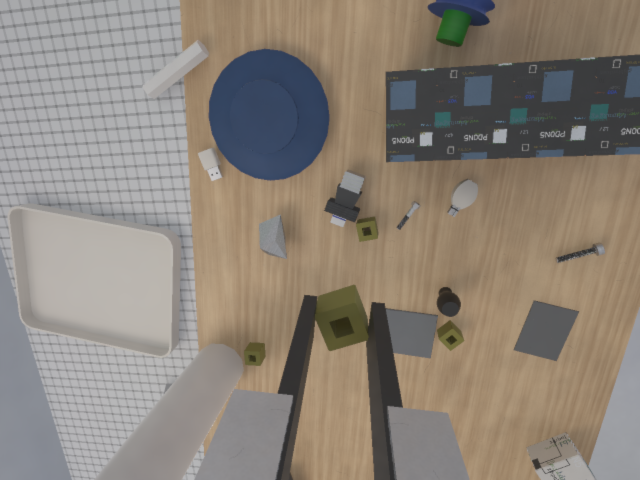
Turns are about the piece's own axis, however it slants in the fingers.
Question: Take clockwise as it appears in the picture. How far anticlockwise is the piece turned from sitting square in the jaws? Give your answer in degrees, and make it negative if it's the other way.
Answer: 25
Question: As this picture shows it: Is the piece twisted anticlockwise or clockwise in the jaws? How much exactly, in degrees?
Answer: Anticlockwise, 25°
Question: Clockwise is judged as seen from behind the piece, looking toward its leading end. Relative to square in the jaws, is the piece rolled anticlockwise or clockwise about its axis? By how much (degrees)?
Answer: Anticlockwise, 25°
